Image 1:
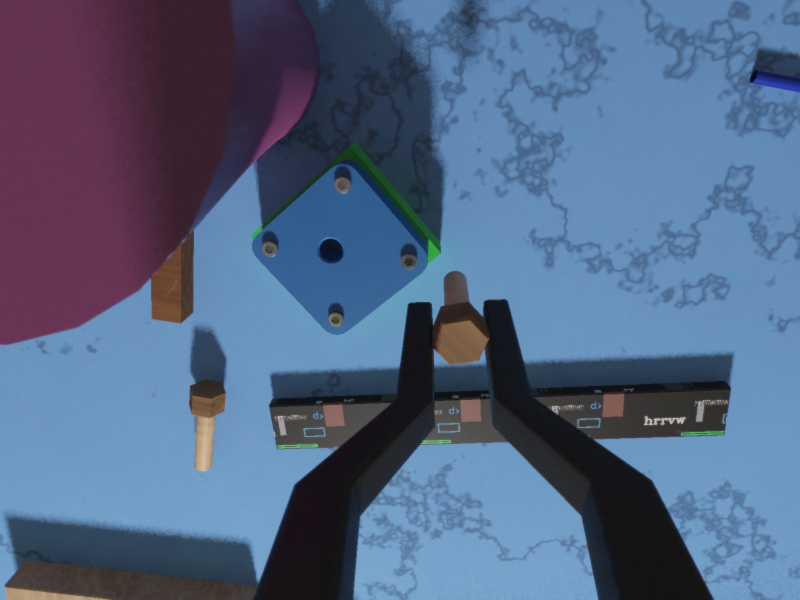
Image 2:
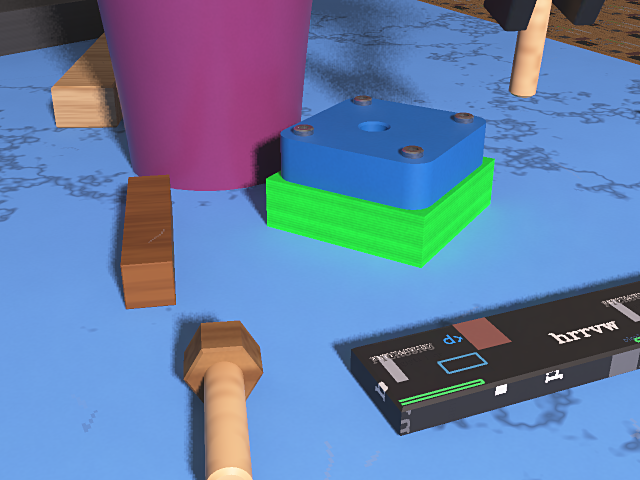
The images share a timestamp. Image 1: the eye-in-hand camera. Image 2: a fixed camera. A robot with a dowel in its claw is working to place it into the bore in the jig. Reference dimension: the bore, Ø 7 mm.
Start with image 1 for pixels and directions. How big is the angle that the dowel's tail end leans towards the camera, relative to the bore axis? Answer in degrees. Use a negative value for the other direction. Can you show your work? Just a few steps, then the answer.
Tip at (455, 280)
30 mm back along its center line: (459, 331)
If it were straight, that would be at (458, 321)
The difference has a component of 9.8 px away from the camera
At about 3.93 px/mm, that's 9.8 / 3.93 = 2.5 mm
Its tail end leans asin(2.5 / 30) = 5° that way, so its tip points towards the camera
Final answer: -5

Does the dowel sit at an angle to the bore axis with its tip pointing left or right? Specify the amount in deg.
left, 2°
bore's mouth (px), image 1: (330, 250)
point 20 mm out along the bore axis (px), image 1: (317, 270)
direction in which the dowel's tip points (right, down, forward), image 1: [0.05, -0.43, 0.90]
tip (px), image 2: (521, 94)
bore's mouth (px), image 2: (374, 126)
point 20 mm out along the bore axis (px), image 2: (376, 45)
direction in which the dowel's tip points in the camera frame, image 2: [-0.03, 0.86, 0.51]
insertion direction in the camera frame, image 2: [0.00, 0.90, 0.44]
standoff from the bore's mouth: 6.7 mm
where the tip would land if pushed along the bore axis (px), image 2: (518, 120)
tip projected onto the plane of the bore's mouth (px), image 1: (454, 273)

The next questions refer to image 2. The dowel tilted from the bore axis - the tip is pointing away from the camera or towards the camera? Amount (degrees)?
away, 4°
